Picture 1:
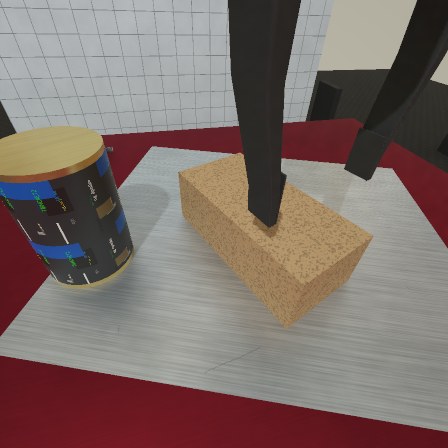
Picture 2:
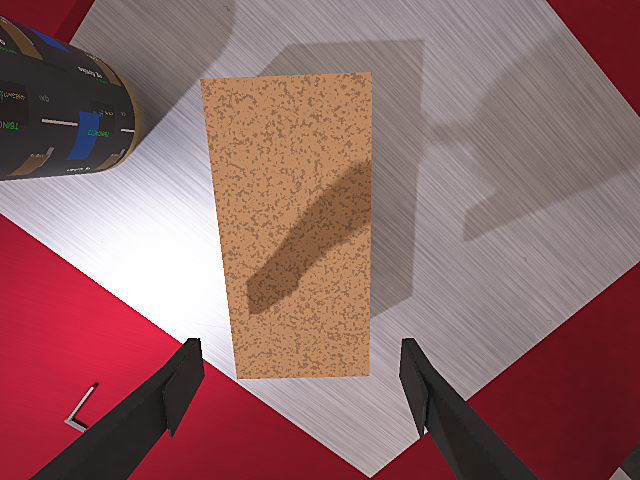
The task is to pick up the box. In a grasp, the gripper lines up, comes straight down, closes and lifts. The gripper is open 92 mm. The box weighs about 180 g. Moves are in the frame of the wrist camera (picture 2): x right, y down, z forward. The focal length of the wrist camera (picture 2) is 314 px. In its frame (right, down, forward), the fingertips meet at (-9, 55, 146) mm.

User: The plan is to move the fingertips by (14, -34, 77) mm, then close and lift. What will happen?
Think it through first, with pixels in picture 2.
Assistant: Open fingertips: (262, 268) and (392, 268)
Their height above the table: 6 mm
Way in: a finger hits the box at (245, 317).
Answer: A finger hits the box on the way in.

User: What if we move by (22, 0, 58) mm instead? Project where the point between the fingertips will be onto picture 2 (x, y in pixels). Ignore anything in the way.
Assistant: (340, 324)

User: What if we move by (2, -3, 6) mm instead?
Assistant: (306, 346)

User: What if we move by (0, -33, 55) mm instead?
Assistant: (306, 273)

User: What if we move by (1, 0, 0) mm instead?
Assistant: (303, 357)

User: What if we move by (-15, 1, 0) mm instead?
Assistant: (269, 359)

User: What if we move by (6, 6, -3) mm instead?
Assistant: (314, 373)

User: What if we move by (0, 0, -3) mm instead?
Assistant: (300, 359)
